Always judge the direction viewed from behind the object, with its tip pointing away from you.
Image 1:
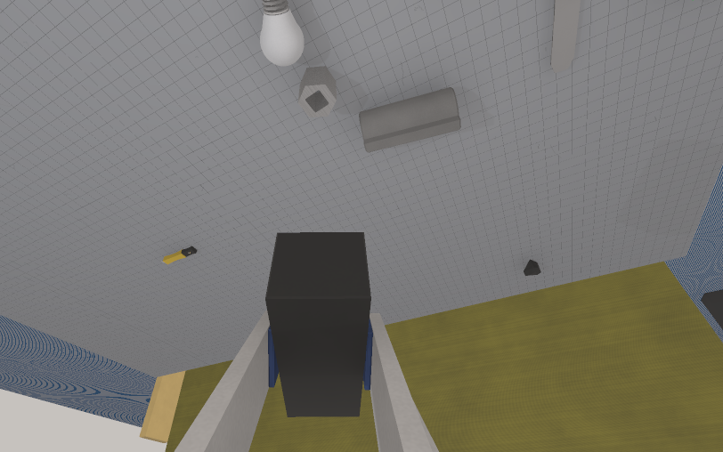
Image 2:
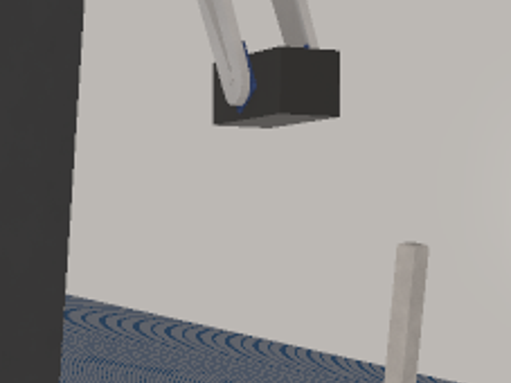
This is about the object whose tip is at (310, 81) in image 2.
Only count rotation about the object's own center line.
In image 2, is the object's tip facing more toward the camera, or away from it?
toward
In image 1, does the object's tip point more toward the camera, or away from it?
away
